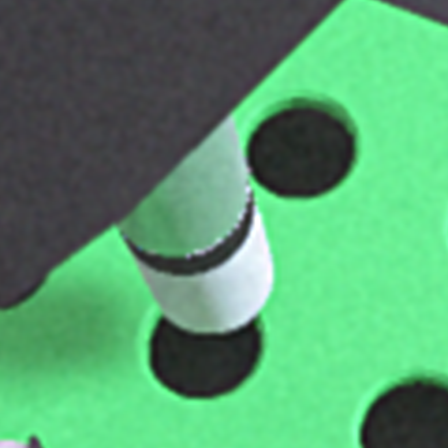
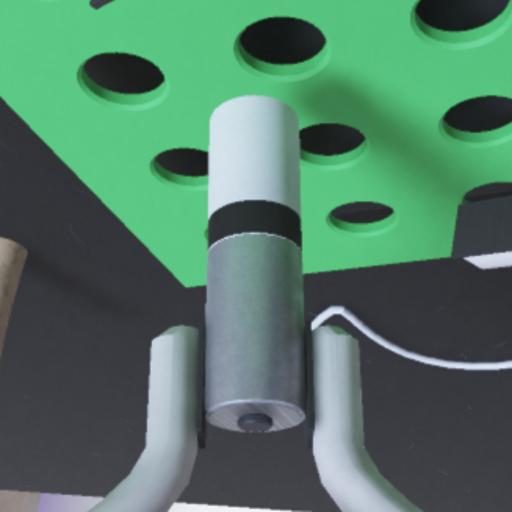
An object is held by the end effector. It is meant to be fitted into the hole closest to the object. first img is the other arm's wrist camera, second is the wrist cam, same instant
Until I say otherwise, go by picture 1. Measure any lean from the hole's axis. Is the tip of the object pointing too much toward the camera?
No
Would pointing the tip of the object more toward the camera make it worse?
No
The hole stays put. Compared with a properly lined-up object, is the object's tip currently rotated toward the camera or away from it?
The tip is rotated 2° away from the camera.
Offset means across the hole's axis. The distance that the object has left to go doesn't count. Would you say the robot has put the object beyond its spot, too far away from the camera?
Yes
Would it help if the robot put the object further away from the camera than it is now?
No
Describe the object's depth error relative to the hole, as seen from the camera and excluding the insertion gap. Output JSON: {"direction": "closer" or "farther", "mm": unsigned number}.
{"direction": "farther", "mm": 2}
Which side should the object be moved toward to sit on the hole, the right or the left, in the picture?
left
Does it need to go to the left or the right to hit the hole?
left
